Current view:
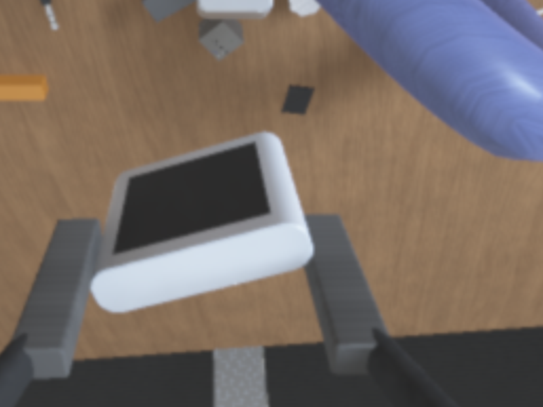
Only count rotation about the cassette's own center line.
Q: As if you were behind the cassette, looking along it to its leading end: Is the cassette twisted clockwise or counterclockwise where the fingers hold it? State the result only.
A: counterclockwise
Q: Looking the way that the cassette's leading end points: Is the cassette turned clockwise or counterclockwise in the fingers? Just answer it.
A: counterclockwise
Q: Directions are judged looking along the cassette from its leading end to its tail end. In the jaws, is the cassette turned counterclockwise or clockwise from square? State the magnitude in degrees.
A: clockwise, 16.7 degrees
